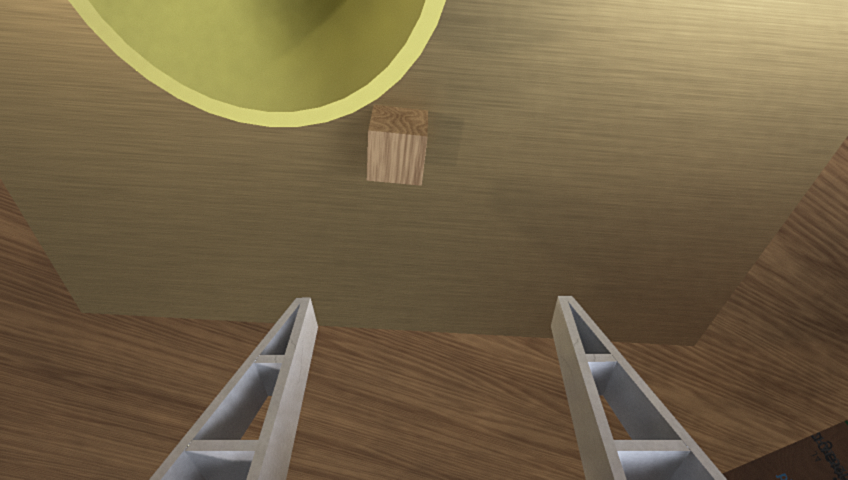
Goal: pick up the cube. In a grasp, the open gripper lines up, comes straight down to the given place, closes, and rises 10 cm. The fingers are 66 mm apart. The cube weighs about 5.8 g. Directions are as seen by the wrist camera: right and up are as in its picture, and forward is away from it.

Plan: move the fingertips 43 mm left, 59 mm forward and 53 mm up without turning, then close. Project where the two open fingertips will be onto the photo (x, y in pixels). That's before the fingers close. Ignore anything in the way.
(242, 159) and (405, 157)

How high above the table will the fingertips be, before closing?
10 mm

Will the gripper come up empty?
Yes.

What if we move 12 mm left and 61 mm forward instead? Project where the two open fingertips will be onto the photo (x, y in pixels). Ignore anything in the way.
(318, 289) and (481, 288)

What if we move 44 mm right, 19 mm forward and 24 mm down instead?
(466, 377) and (676, 377)

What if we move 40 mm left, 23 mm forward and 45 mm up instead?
(208, 164) and (410, 162)

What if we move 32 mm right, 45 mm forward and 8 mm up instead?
(427, 271) and (606, 270)

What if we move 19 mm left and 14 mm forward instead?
(264, 305) and (480, 304)

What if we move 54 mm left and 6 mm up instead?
(120, 289) and (358, 287)

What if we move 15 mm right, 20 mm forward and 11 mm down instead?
(376, 338) and (584, 337)

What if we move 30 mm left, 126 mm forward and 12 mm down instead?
(313, 298) and (434, 297)
